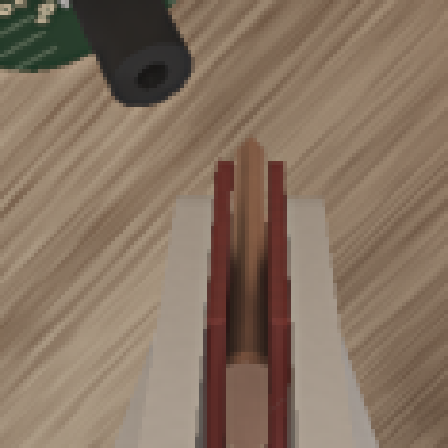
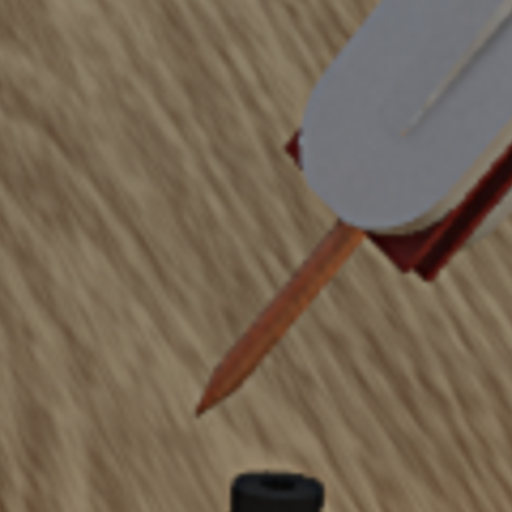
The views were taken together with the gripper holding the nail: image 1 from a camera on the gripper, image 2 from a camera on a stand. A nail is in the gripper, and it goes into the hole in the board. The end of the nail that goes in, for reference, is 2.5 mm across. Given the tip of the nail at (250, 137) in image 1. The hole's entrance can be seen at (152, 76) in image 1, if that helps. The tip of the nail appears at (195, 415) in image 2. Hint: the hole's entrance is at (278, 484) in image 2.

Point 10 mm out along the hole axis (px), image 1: (196, 165)
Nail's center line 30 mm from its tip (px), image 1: (248, 336)
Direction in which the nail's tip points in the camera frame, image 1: [-0.01, -0.24, 0.97]
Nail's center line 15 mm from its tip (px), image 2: (318, 269)
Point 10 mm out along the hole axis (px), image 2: (287, 361)
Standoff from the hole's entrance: 6 mm
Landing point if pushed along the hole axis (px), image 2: (190, 489)
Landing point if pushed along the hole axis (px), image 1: (223, 86)
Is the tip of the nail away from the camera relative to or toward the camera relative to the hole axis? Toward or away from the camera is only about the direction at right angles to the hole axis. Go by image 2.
Toward
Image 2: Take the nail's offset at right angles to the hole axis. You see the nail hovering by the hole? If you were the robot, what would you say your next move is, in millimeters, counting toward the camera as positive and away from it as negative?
-3 mm
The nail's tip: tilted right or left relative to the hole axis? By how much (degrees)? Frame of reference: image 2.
Left, 35°
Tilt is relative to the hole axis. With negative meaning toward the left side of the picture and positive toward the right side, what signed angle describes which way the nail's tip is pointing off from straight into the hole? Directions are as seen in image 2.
-35°
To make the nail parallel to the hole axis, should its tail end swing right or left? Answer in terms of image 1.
Right
